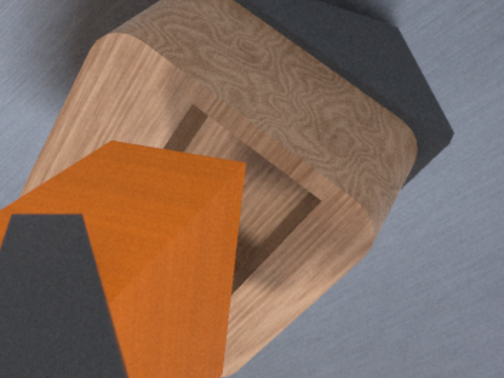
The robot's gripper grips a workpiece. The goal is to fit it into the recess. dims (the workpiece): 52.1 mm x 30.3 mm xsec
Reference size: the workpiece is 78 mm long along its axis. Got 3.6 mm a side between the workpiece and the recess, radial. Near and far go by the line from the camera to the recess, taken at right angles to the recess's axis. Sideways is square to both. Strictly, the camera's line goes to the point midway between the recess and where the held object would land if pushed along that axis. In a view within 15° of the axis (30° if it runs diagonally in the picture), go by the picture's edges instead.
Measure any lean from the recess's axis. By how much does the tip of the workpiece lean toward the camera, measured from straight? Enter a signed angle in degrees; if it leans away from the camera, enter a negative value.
-11°

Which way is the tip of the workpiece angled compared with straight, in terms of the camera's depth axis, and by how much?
Away from the camera, 11°

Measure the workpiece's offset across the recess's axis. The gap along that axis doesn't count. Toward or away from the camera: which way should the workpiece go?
Away from the camera

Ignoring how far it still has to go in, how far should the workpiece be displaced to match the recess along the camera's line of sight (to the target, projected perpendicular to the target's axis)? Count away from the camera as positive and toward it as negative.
+10.8 mm

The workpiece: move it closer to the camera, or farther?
Farther

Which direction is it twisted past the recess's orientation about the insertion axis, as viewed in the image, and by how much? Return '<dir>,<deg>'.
counterclockwise,30
